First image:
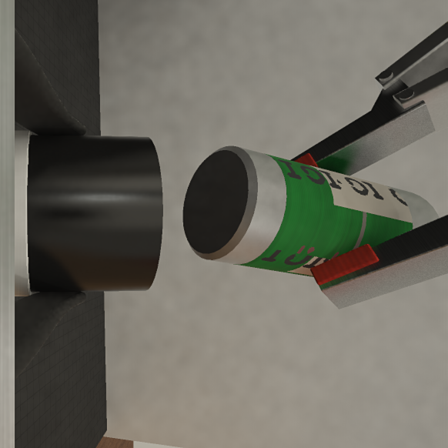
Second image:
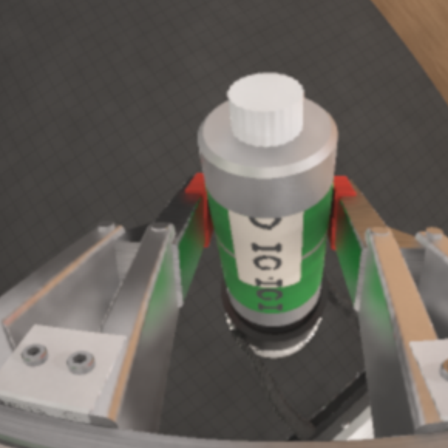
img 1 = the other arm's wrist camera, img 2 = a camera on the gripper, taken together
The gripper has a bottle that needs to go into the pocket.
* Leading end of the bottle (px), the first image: (211, 202)
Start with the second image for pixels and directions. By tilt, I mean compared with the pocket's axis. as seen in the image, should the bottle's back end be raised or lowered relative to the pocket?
it should be lowered.
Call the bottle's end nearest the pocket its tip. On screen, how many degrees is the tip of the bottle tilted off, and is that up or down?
16°, down
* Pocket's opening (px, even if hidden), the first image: (142, 214)
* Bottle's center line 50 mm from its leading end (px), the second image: (270, 215)
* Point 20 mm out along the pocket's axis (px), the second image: (275, 277)
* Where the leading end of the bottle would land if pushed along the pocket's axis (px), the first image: (145, 201)
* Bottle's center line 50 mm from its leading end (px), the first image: (316, 224)
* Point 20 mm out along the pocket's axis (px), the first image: (194, 214)
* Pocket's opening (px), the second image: (274, 288)
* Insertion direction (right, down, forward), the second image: [-0.01, 0.46, 0.89]
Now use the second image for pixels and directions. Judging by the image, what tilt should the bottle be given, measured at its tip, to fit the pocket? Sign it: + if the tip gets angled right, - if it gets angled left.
-2°
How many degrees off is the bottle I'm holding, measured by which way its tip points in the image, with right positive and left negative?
2°
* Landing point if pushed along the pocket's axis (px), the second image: (273, 299)
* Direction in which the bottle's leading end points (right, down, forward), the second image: [0.03, 0.69, 0.73]
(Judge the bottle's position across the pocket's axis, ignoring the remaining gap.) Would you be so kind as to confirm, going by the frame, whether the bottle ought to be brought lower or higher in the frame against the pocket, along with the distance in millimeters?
Higher, 6.1 mm
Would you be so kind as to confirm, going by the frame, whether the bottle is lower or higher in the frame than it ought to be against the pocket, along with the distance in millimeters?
Lower, 6.1 mm
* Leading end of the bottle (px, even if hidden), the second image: (273, 286)
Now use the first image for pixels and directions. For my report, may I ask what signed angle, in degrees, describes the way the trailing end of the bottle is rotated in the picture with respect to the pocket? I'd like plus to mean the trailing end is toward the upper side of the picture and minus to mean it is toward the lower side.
-10°
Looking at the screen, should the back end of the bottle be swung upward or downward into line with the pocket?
upward
